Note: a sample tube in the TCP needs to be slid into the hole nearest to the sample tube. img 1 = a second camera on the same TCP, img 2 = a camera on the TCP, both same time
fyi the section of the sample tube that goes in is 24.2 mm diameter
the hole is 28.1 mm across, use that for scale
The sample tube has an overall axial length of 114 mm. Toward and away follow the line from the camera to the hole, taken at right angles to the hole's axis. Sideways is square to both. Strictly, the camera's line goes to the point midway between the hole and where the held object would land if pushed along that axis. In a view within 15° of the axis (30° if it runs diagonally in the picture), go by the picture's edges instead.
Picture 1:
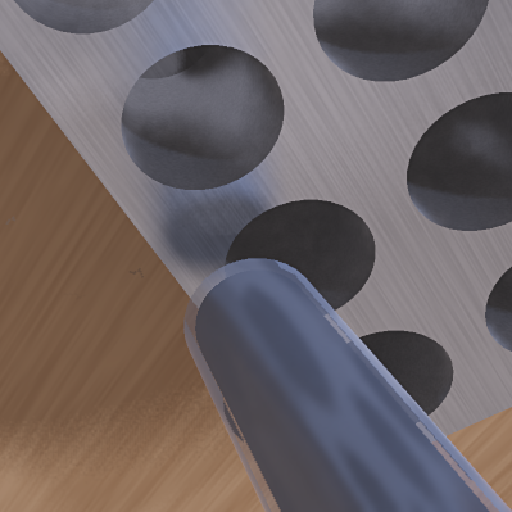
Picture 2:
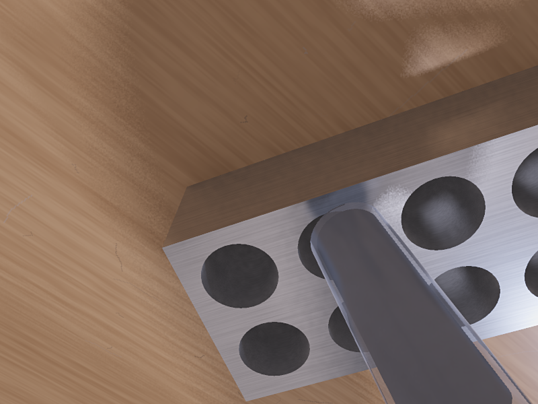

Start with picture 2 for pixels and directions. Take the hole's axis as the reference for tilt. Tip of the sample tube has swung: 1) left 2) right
1
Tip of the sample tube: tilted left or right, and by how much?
Left by 9.6°
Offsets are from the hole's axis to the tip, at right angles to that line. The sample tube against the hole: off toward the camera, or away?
toward the camera
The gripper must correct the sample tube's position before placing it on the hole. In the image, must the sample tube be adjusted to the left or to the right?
To the left
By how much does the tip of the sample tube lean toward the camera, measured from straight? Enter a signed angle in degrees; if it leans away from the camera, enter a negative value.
8.3°
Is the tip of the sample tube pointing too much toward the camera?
Yes
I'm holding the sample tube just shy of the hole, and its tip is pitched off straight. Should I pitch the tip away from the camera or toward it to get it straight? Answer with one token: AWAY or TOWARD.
AWAY
